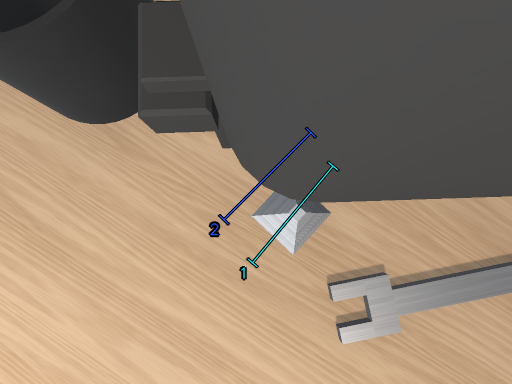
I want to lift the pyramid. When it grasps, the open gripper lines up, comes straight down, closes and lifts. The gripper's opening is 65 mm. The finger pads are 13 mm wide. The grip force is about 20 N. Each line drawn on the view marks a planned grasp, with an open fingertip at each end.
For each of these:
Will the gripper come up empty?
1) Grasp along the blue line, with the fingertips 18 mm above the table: Yes
